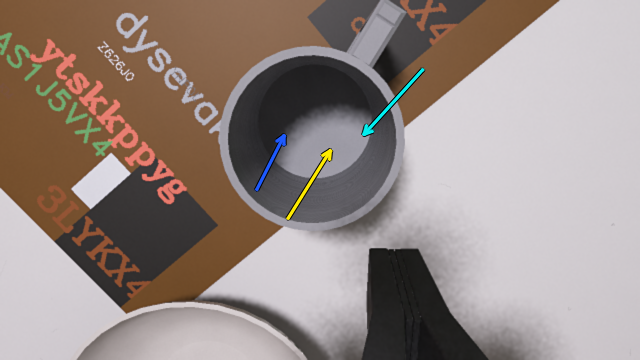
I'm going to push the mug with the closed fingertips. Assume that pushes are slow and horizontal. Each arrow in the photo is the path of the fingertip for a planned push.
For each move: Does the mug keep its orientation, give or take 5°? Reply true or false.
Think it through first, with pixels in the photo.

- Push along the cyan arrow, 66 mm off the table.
Center of mass: (320, 118)
Path: (422, 69) to (364, 134)
Looking along the push, its line passes 20 mm left of the center of mass.
Pushing on the left turns it clockwise.
Answer: false
